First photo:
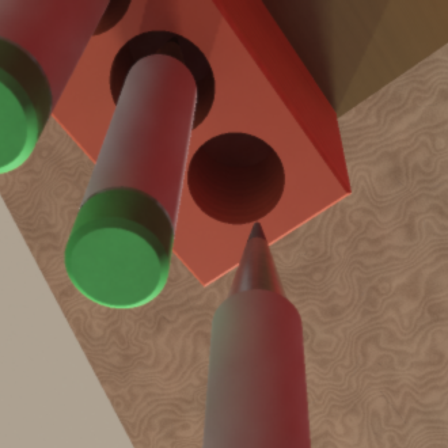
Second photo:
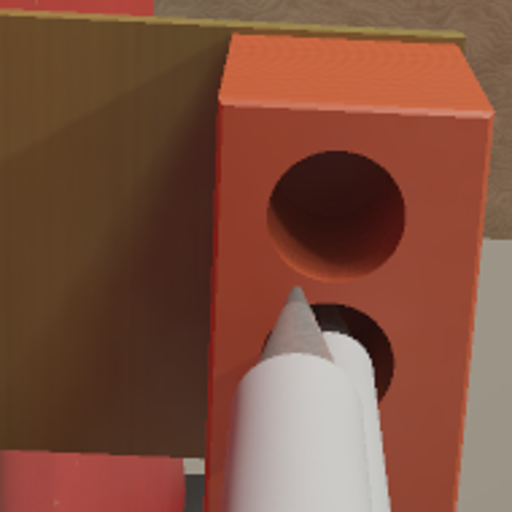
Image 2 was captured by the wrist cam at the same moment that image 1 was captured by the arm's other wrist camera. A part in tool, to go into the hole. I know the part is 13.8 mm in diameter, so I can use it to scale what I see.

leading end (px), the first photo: [257, 225]
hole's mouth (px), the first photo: [236, 180]
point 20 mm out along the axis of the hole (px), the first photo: [234, 225]
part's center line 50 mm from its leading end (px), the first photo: [256, 400]
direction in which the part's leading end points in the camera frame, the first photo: [0.00, -0.64, 0.76]
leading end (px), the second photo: [296, 291]
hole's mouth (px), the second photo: [336, 217]
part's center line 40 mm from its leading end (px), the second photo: [296, 449]
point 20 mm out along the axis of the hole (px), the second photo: [340, 267]
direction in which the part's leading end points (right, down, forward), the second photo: [0.00, -0.28, 0.96]
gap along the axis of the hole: 27.5 mm
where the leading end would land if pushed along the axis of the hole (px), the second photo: [296, 218]
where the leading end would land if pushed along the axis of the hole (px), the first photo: [257, 162]
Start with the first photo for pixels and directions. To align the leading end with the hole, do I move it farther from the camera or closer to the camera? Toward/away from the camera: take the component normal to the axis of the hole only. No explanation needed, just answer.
farther
